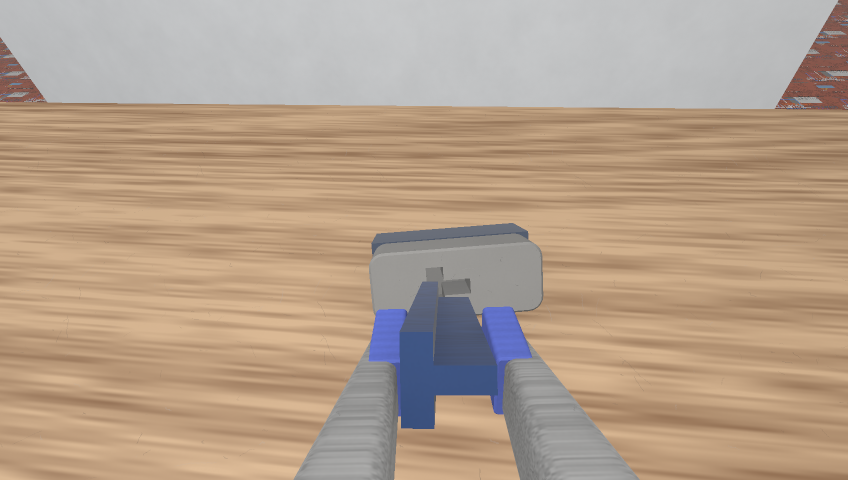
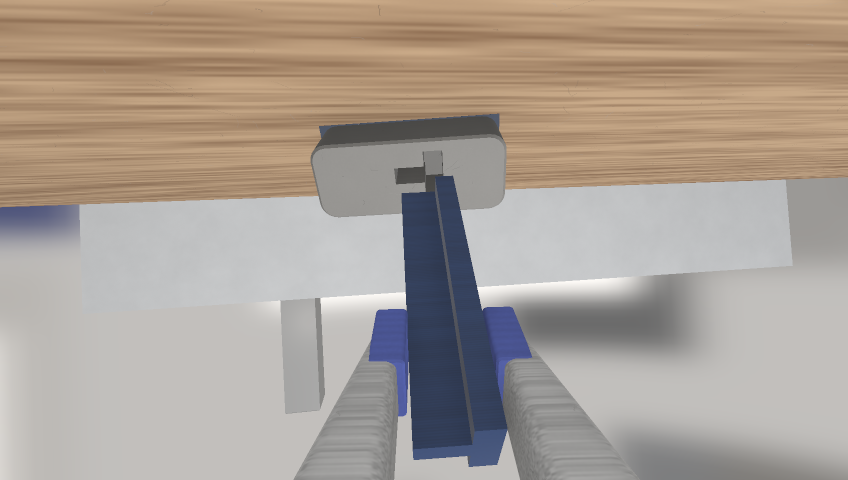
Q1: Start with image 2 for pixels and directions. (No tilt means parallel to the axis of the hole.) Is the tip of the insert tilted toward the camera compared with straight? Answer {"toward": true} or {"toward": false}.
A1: {"toward": true}
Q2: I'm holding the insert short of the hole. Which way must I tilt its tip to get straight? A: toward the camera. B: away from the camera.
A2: B
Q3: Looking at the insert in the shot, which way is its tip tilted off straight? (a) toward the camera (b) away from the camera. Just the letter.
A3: a
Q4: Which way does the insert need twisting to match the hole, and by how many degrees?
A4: Counterclockwise, 3°
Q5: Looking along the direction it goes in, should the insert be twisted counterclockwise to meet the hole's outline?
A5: Yes.
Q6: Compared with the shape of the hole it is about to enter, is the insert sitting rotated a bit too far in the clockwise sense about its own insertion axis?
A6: Yes
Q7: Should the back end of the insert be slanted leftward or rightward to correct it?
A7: It should be slanted leftward.
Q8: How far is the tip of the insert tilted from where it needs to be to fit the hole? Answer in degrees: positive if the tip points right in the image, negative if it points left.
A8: -4°
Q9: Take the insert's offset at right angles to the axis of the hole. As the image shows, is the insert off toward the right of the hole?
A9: Yes
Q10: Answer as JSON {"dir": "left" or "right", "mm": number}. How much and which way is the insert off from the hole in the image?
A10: {"dir": "right", "mm": 3.4}
